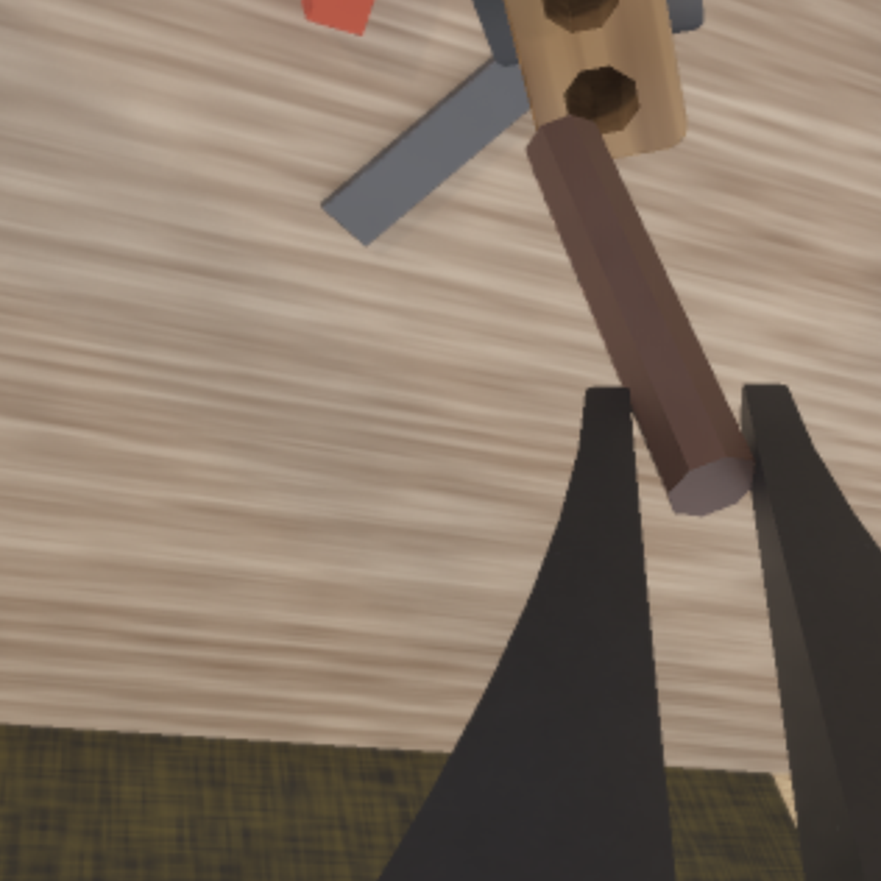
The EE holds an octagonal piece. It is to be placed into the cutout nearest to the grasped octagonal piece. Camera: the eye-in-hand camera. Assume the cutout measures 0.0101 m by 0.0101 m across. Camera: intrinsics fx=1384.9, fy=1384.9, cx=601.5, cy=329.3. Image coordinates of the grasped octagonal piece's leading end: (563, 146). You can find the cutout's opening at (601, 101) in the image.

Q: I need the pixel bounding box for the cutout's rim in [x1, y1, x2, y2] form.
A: [564, 66, 639, 135]
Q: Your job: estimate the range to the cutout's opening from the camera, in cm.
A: 19.6 cm
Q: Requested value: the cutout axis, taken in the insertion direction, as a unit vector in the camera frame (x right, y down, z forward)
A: [-0.03, -0.58, 0.82]
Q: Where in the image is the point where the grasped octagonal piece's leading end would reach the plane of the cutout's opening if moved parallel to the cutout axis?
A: (562, 96)
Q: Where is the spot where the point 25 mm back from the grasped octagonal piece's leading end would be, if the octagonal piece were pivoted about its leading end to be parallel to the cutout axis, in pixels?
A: (564, 247)
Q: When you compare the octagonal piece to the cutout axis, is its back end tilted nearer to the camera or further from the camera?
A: Further
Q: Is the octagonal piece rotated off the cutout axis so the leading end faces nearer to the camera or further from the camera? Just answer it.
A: Nearer
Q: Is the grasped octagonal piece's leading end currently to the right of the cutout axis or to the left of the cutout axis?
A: Left
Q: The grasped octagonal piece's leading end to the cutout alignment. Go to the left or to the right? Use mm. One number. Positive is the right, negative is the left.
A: 5.4
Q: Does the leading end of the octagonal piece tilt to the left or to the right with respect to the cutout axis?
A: Left
